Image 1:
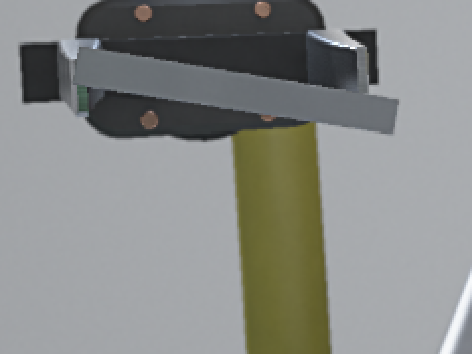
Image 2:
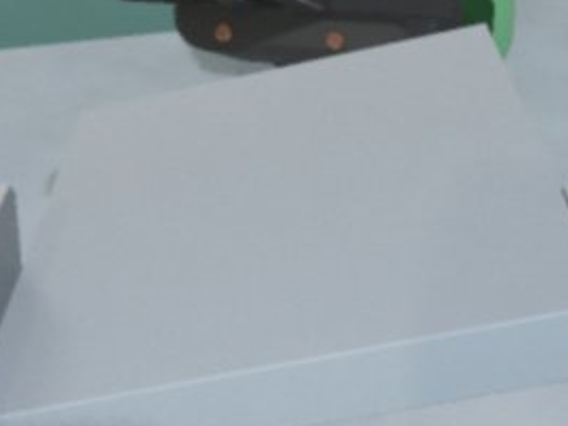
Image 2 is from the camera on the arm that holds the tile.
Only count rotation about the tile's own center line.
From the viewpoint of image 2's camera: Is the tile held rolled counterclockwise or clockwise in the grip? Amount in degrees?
13° counterclockwise
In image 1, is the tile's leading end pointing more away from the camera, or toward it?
toward
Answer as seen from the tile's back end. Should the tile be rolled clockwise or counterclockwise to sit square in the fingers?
clockwise
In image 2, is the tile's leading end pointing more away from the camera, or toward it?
away
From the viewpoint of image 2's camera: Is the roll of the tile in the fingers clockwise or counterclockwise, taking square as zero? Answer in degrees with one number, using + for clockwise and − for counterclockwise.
-13
